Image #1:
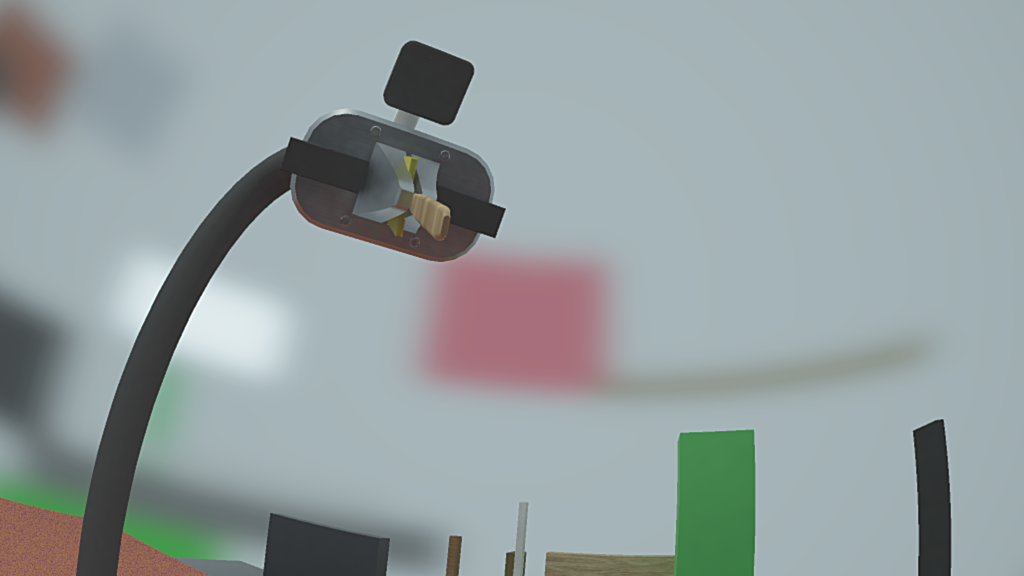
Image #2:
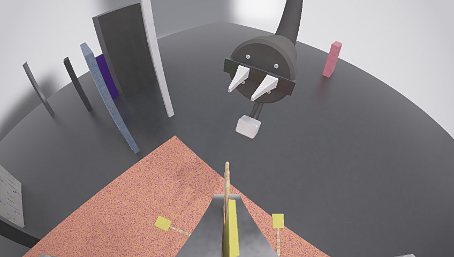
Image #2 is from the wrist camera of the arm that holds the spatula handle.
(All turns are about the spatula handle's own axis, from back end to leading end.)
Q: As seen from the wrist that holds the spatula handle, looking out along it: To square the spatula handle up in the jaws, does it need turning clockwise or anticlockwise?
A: anticlockwise
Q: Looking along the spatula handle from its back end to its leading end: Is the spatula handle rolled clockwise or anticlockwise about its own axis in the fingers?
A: clockwise
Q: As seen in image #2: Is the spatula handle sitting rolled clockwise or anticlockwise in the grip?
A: clockwise
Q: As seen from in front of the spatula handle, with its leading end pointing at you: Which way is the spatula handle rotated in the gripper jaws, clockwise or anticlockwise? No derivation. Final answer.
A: anticlockwise
